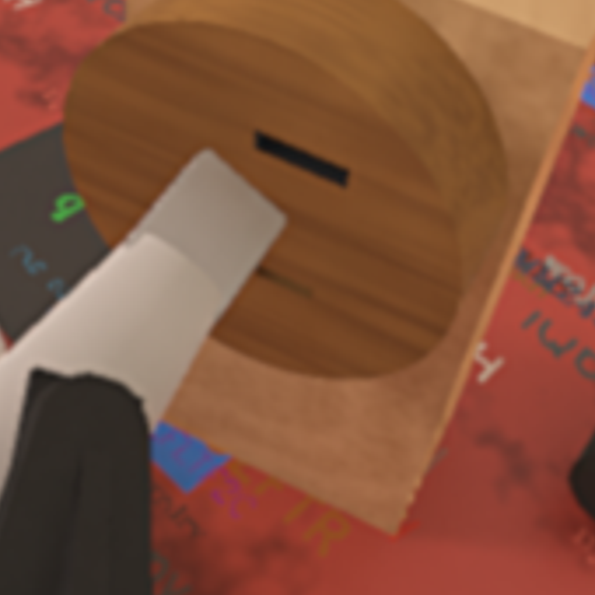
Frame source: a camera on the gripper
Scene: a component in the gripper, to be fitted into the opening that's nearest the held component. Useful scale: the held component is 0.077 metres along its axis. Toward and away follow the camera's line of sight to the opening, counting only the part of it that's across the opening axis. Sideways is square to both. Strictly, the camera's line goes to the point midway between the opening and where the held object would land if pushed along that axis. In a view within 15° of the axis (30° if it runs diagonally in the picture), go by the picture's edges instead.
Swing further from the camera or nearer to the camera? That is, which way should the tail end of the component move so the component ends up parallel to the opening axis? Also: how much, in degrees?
nearer, 7 deg
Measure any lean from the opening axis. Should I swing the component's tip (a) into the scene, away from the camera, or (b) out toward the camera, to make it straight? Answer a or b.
a
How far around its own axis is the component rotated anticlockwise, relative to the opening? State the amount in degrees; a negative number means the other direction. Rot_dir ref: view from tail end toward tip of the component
-30
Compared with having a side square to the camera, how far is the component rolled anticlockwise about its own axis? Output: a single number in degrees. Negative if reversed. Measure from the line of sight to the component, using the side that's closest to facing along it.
-7
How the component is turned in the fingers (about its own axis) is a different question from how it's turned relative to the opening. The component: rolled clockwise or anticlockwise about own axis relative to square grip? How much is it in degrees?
anticlockwise, 10 deg
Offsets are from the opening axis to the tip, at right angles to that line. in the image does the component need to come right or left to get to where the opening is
right
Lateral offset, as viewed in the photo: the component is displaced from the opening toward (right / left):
Left
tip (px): [242, 188]
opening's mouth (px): [300, 159]
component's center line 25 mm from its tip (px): [135, 327]
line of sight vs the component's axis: 57 deg
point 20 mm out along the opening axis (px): [228, 248]
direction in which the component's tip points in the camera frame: [0.42, -0.70, 0.58]
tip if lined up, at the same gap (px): [267, 200]
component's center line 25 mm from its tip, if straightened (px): [135, 314]
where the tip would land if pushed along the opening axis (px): [277, 147]
